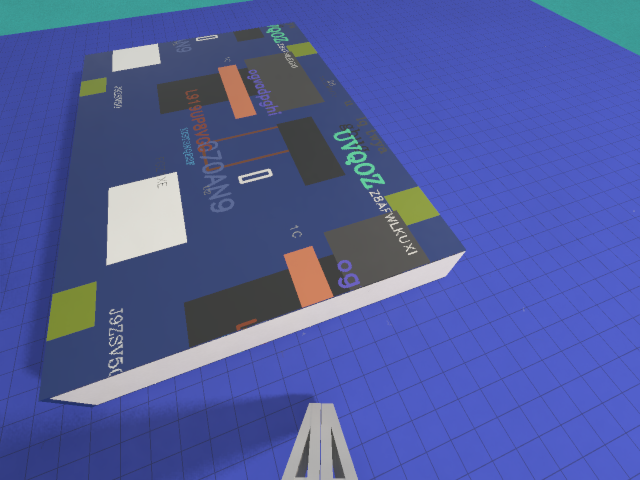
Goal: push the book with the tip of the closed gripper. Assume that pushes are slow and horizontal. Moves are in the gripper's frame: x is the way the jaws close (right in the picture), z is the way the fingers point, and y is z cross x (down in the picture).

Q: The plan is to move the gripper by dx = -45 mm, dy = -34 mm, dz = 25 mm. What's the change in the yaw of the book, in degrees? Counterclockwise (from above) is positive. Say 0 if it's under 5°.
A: -10

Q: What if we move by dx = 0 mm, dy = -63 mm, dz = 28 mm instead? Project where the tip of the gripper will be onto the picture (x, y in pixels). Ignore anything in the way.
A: (323, 210)
